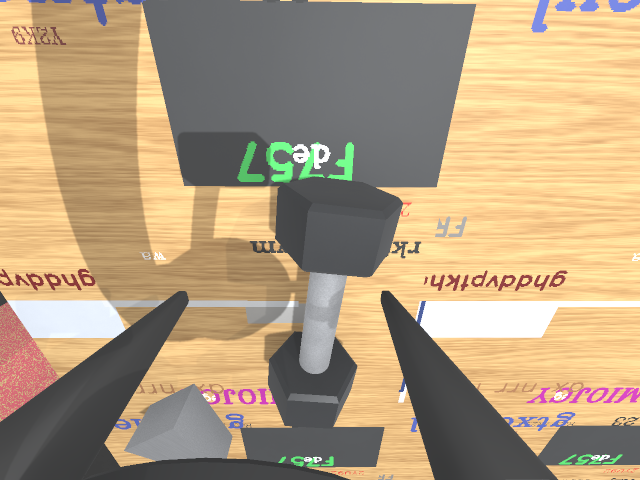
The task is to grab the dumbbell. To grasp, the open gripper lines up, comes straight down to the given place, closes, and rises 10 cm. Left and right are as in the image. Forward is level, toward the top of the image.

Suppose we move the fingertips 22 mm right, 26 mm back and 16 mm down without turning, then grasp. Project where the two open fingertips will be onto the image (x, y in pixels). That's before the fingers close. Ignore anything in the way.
(241, 312) and (404, 311)

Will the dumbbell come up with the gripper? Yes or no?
No

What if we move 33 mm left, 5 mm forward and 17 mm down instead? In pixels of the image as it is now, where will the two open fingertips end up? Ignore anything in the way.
(145, 273) and (322, 272)

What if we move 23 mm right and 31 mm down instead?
(243, 266) and (404, 266)
